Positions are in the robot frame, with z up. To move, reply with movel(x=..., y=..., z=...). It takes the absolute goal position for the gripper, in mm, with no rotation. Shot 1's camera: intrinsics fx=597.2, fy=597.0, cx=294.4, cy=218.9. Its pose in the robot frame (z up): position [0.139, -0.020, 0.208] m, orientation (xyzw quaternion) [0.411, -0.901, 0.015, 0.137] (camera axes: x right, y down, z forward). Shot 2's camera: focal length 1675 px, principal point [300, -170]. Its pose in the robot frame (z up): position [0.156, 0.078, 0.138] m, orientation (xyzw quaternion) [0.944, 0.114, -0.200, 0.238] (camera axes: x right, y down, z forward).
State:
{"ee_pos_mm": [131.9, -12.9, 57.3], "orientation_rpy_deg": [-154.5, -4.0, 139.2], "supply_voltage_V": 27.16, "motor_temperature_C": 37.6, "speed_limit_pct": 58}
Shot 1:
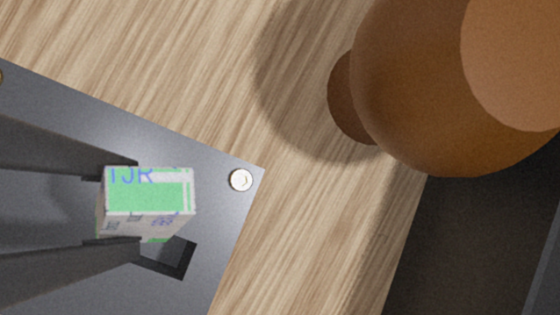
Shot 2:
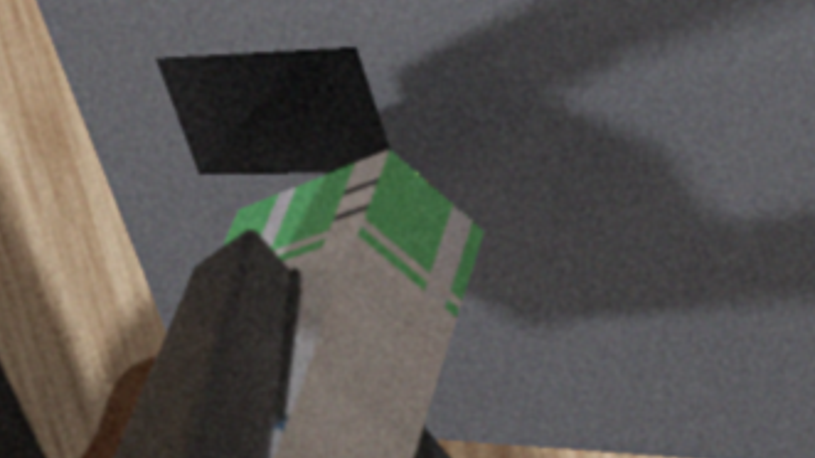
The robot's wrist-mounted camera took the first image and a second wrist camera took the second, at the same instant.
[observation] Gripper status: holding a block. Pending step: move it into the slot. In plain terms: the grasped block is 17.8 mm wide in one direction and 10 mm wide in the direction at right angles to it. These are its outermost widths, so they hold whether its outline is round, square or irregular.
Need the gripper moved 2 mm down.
movel(x=131.9, y=-12.9, z=55.3)
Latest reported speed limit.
58%
